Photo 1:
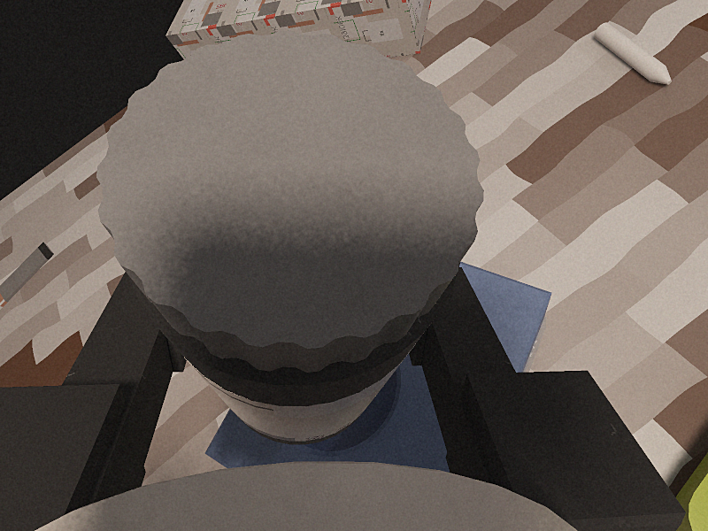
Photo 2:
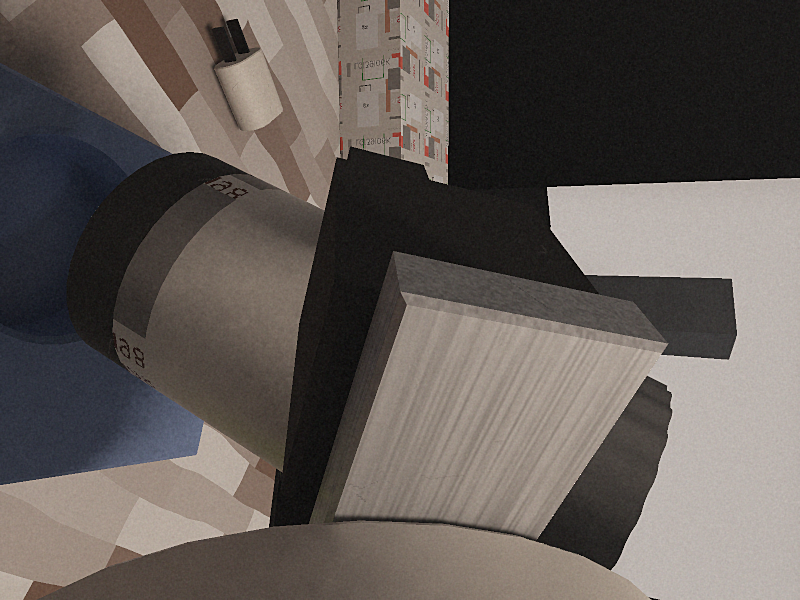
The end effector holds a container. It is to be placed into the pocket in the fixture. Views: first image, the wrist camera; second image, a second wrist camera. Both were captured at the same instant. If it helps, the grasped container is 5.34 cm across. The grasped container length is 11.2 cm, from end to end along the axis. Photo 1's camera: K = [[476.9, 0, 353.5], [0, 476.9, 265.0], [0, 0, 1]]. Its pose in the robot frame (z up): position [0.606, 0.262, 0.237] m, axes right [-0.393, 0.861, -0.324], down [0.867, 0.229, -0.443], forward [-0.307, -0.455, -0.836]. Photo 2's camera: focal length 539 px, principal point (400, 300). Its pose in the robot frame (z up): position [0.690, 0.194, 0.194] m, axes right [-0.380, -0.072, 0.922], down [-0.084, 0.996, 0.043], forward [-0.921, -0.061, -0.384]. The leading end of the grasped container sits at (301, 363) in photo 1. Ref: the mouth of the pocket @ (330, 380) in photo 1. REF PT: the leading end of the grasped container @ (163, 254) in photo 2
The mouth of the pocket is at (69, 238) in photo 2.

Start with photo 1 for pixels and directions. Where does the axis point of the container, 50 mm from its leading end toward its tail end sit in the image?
(300, 315)

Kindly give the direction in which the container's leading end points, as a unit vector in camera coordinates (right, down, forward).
[-0.10, 0.42, 0.90]

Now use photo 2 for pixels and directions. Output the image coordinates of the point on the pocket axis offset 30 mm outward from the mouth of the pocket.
(149, 248)

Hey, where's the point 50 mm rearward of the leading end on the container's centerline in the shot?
(333, 350)

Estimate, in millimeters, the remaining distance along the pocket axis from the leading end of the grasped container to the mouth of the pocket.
36.5 mm

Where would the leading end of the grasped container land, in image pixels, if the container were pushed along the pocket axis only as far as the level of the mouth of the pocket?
(64, 241)

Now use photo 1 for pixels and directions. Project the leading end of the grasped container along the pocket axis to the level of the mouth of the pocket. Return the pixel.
(332, 384)

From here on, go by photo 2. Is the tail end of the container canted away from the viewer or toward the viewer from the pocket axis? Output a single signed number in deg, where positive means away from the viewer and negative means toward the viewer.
7

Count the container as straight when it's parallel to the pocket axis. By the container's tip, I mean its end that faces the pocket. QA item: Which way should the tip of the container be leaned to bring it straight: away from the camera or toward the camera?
The tip should be leaned 7° away from the camera.

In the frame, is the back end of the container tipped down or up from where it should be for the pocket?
down

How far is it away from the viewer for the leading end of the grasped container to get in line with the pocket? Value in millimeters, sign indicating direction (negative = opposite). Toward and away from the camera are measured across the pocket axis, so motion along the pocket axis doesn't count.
1.2

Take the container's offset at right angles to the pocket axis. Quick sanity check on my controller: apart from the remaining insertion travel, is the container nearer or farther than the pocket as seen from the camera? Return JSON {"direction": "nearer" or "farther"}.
{"direction": "nearer"}
